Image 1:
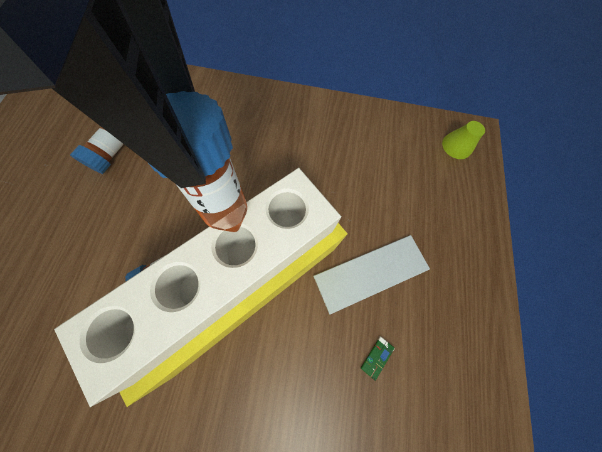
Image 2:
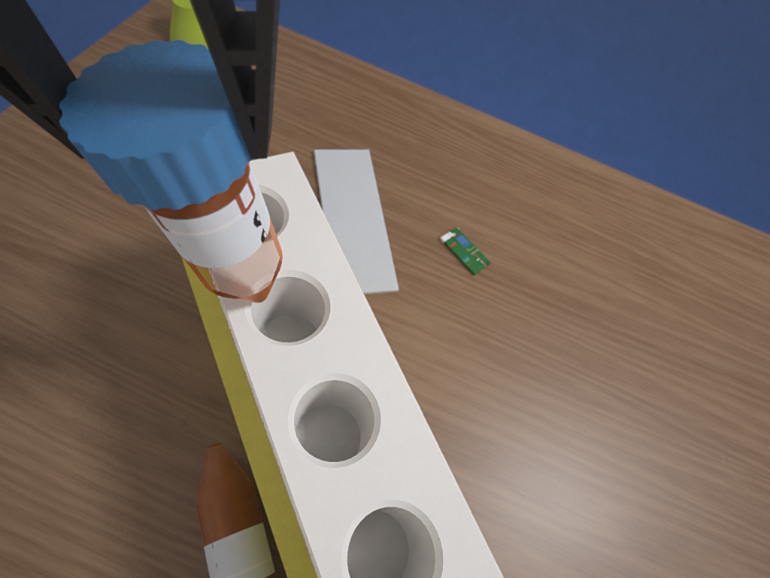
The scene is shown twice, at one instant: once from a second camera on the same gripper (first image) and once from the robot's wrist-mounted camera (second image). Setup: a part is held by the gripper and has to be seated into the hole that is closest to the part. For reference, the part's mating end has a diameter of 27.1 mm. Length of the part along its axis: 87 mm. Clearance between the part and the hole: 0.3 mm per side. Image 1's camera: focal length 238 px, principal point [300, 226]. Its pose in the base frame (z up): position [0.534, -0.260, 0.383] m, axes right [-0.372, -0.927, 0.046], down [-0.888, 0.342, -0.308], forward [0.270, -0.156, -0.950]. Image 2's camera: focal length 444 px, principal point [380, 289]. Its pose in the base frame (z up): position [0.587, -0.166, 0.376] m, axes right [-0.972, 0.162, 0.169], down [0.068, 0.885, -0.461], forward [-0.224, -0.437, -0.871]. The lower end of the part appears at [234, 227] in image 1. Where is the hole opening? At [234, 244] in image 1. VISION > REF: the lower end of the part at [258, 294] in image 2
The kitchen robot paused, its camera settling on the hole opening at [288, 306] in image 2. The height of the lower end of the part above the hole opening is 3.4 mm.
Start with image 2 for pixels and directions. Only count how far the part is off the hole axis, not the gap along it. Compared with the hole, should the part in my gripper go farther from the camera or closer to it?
It should go closer to the camera.

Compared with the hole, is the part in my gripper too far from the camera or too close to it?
It's too far from the camera.

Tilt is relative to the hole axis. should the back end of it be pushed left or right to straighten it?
right

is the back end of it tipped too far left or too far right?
left
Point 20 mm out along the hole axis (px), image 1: [227, 237]
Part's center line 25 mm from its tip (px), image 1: [224, 208]
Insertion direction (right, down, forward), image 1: [-0.05, 0.31, 0.95]
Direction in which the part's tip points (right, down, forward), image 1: [0.00, 0.46, 0.89]
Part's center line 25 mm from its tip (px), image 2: [239, 259]
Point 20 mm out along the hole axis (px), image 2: [287, 280]
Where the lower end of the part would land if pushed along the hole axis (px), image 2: [259, 298]
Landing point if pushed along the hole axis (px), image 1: [235, 229]

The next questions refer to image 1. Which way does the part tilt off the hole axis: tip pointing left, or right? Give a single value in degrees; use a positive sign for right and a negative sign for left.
3

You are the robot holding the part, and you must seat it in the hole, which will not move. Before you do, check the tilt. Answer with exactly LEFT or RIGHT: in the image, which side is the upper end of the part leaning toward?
LEFT

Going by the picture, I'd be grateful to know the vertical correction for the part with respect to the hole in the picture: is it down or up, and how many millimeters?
Down, 11.1 mm
